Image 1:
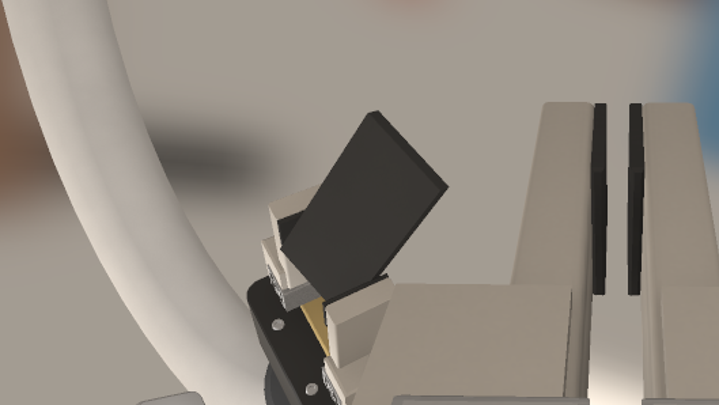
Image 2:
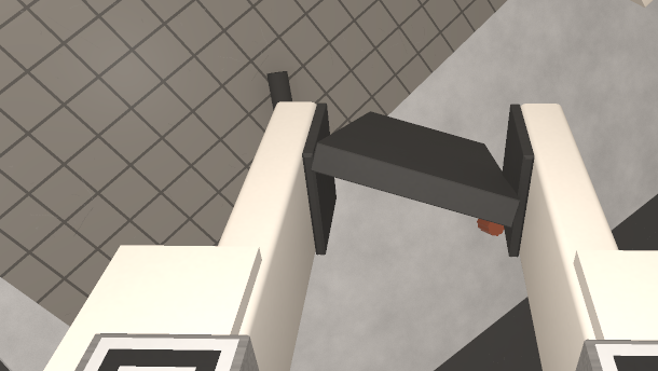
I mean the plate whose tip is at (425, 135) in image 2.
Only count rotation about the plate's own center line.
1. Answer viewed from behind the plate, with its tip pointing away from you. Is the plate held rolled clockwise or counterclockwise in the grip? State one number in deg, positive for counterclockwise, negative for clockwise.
-15
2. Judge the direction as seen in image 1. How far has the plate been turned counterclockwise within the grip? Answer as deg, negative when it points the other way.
15
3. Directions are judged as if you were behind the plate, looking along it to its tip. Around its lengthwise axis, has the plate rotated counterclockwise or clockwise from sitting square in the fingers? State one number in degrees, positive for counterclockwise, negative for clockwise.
-15
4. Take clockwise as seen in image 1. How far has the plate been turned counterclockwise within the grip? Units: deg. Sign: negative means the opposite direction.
15
